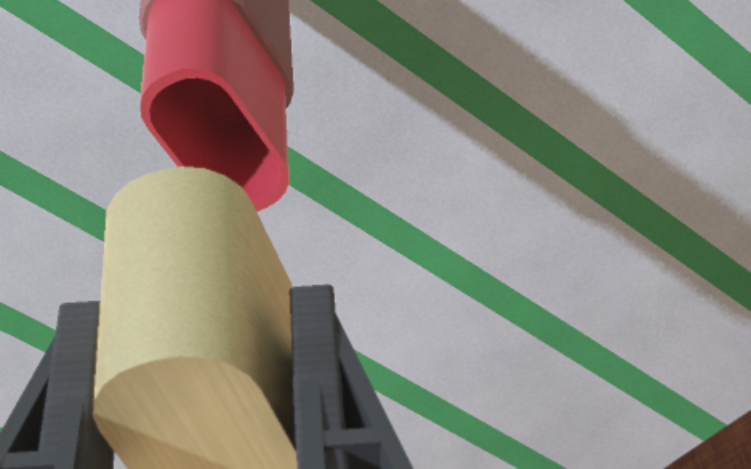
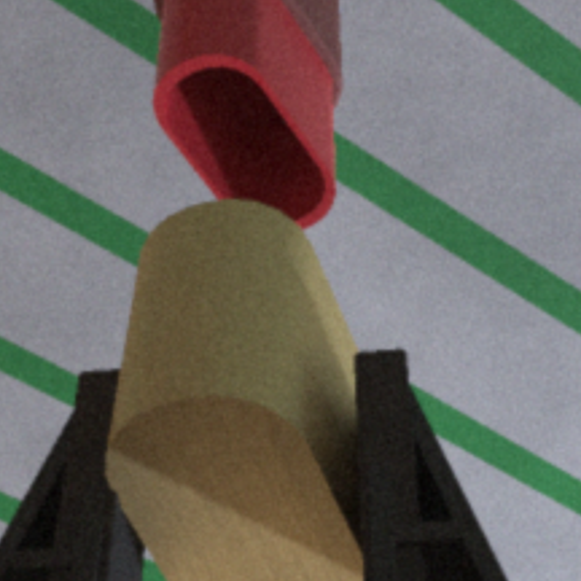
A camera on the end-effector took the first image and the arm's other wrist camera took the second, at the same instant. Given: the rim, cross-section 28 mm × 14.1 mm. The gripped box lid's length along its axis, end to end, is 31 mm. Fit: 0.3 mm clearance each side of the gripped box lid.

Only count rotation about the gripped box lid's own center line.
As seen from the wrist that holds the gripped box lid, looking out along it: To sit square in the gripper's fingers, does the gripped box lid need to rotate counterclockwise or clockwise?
clockwise
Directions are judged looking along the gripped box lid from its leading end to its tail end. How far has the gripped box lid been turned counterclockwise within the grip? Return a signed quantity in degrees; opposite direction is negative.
-14.8
